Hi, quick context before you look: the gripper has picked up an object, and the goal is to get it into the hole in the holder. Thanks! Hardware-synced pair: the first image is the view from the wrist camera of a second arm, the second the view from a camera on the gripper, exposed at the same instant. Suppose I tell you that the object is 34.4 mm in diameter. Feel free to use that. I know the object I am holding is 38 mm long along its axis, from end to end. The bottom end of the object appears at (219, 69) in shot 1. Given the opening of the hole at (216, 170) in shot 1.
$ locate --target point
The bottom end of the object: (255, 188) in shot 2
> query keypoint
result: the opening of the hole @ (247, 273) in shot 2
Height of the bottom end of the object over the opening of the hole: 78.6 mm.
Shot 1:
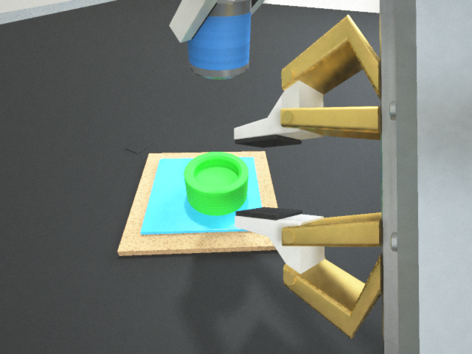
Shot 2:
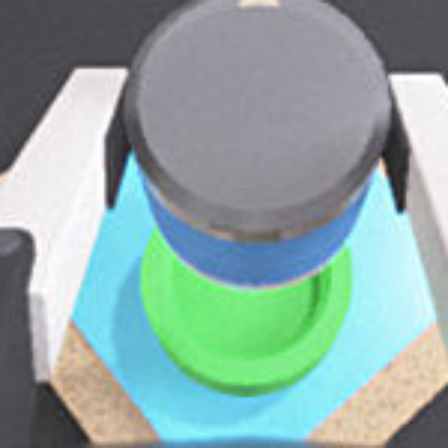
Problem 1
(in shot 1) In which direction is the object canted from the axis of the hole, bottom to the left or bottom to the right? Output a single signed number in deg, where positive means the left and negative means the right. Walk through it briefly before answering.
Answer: Bottom at (219, 69)
30 mm back along its center line: (217, 10)
If it were straight, that would be at (217, 10)
The difference has a component of 0.0 px to the left
At about 1.95 px/mm, that's 0.0 / 1.95 = 0.0 mm
Its back end leans asin(0.0 / 30) = 0° that way
Final answer: 0
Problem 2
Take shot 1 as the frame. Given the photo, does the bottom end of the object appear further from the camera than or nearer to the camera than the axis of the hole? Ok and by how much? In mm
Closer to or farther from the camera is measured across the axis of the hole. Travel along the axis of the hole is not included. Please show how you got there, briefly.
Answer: Shot 1: bottom at (219, 69), hole at (216, 170)
Shot 2: bottom at (255, 188), hole at (247, 273)
Let g be the gap along the axis, d the offset away from shot 1's camera, and s the offset to the right in shot 1
s ≈ 4.3 mm
In shot 1 it looks 59.3 mm out along the axis: 0.77 g + 0.64 d - 0.01 s = 59.3
In shot 2 it looks 1.5 mm across the axis (right is positive): 0.77 d + 0.64 s = 1.5
Solving: g = 78.4 mm, d = -1.6 mm
Final answer: nearer, 1.6 mm
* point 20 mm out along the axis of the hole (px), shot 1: (215, 149)
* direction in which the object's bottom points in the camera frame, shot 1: [-0.02, 0.75, 0.66]
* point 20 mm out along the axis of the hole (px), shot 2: (247, 252)
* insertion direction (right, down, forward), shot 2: [-0.02, 0.40, 0.92]
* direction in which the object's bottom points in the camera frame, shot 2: [-0.02, 0.40, 0.92]
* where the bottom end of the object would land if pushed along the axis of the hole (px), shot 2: (254, 291)
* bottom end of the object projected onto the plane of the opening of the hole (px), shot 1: (221, 171)
